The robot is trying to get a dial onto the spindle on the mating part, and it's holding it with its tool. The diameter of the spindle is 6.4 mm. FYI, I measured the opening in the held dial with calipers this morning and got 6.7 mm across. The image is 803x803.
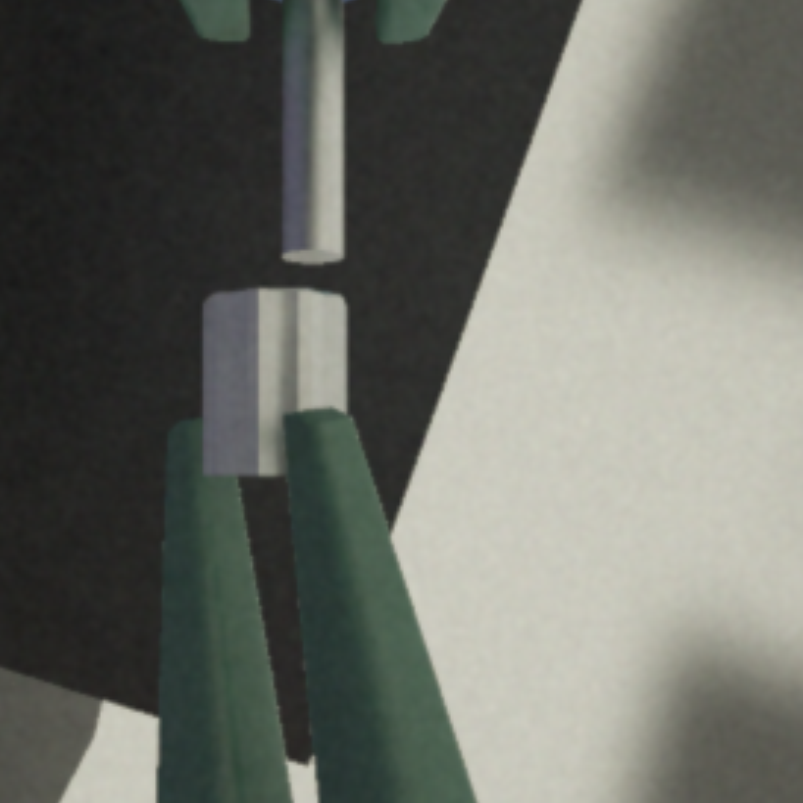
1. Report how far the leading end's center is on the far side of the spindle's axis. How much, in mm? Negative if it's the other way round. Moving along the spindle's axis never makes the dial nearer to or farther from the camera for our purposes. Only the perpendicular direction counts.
1.2
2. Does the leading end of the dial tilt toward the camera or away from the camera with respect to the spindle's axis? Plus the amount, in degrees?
0.0°
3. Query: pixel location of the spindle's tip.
[312, 256]
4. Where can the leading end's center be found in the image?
[275, 299]
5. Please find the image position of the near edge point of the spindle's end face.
[312, 250]
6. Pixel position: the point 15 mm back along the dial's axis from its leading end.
[275, 440]
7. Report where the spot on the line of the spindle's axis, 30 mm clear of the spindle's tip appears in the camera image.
[312, 541]
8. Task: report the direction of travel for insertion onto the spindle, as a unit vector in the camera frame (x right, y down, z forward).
[0.00, -1.00, 0.00]
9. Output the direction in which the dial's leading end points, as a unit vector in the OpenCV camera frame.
[0.00, -1.00, 0.00]
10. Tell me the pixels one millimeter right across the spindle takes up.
9.5
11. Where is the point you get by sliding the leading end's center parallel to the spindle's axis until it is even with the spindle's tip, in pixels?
[275, 258]
